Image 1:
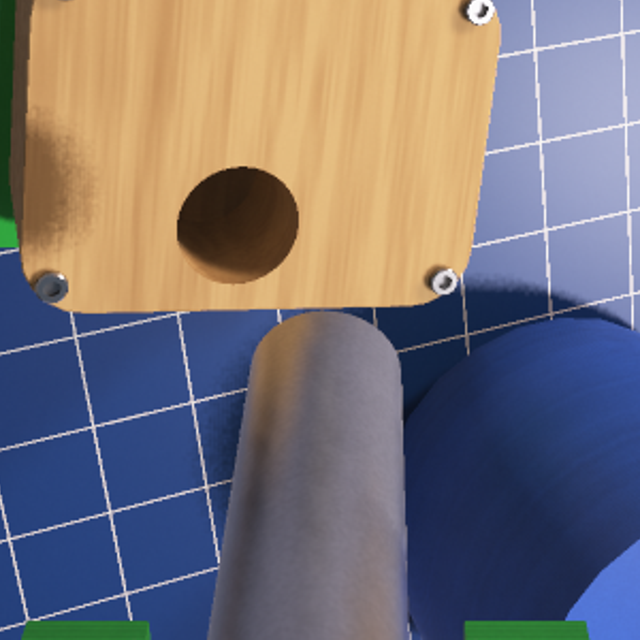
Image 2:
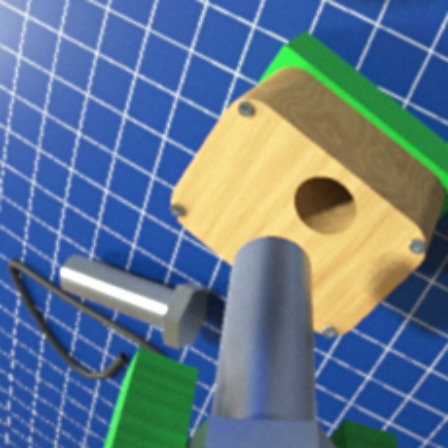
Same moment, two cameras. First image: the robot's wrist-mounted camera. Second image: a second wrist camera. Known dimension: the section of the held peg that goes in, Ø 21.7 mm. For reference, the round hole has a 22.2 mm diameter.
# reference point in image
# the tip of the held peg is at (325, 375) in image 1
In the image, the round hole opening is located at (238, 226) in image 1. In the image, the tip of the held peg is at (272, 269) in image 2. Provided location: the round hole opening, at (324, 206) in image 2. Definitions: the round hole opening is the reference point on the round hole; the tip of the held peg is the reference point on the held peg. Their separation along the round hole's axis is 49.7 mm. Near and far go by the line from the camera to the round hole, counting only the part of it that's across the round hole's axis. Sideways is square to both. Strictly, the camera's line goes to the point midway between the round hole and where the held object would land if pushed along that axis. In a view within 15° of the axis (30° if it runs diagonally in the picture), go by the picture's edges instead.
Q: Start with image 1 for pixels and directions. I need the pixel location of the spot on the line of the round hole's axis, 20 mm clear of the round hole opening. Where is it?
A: (264, 266)

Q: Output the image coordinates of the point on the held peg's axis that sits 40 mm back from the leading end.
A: (312, 579)

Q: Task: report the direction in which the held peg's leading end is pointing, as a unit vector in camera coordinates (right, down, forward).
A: [0.00, -0.42, 0.91]

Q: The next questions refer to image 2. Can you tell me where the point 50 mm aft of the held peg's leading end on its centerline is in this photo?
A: (264, 403)

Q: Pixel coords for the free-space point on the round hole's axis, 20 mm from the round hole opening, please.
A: (305, 234)

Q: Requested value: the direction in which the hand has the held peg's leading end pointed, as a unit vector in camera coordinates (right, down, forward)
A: [0.00, -0.42, 0.91]

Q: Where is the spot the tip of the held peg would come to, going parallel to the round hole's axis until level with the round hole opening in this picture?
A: (327, 191)

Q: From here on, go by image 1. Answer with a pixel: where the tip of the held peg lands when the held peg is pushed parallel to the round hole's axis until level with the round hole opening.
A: (250, 253)

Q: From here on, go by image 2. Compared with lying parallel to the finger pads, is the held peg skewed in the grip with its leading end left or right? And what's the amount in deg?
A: 0 deg

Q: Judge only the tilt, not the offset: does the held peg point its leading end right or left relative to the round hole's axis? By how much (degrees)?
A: left, 18 deg

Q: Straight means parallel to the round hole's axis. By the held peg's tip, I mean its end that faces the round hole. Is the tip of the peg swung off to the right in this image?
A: No.

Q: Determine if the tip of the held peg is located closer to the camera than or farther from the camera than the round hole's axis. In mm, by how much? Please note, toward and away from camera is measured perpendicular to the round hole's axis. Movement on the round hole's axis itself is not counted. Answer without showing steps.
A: closer, 5 mm
